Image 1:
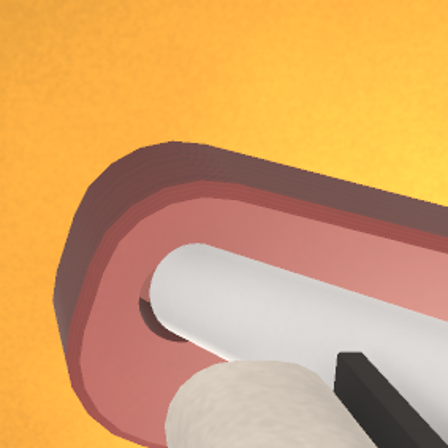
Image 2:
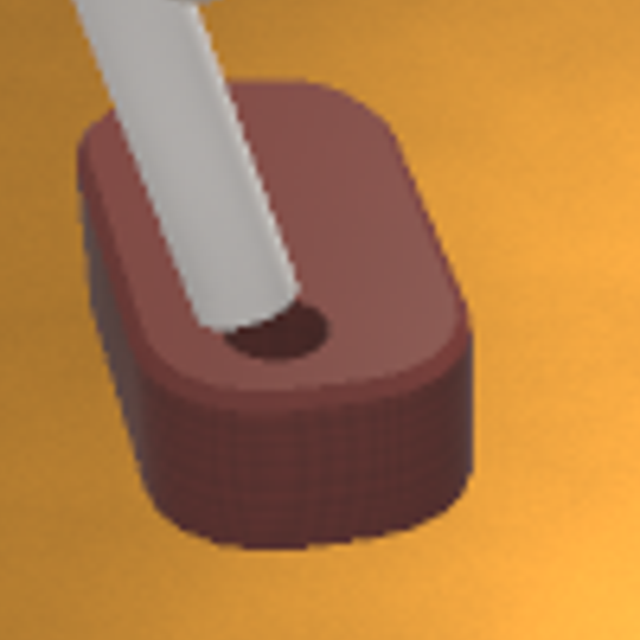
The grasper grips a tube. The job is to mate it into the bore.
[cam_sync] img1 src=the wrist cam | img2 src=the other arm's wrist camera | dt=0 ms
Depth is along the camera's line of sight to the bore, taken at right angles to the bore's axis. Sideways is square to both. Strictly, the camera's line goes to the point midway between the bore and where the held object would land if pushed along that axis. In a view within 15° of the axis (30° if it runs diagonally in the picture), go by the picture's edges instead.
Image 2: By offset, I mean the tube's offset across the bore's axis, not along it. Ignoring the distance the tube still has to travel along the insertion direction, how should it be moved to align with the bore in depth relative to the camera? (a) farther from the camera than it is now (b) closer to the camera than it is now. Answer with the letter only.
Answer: a

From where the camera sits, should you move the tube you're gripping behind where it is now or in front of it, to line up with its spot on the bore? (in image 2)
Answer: Behind

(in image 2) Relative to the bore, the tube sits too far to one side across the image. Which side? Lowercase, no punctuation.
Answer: left

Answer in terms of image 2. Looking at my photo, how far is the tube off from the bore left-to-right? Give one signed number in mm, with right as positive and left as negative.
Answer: -2.5 mm

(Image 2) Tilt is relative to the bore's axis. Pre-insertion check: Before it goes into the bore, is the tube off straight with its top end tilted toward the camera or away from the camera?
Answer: Its top end is tilted 7.5° away from the camera.

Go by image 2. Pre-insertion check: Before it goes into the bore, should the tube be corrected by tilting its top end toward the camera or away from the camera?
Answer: Its top end should be tilted 7.5° toward the camera.

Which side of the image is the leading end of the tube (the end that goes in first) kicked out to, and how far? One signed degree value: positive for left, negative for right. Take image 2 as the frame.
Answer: -15.6°
